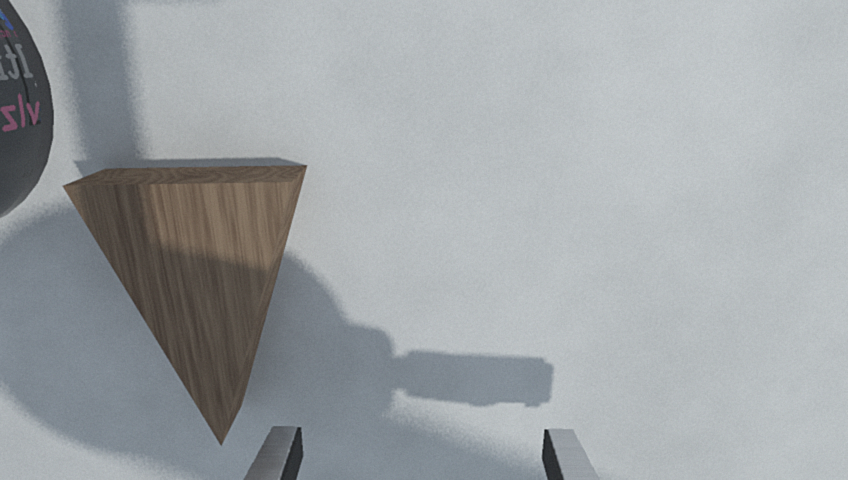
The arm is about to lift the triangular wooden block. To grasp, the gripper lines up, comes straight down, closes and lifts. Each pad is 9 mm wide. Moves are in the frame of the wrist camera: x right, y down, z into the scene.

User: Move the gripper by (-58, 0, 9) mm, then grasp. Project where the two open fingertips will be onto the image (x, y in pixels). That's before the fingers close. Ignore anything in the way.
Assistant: (95, 430) and (321, 433)

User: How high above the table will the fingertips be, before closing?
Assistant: 13 mm

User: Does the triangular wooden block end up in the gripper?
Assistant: Yes.

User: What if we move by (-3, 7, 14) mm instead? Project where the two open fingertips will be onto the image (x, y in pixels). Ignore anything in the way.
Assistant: (302, 449) and (521, 451)

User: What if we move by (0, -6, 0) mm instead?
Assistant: (302, 417) and (542, 419)
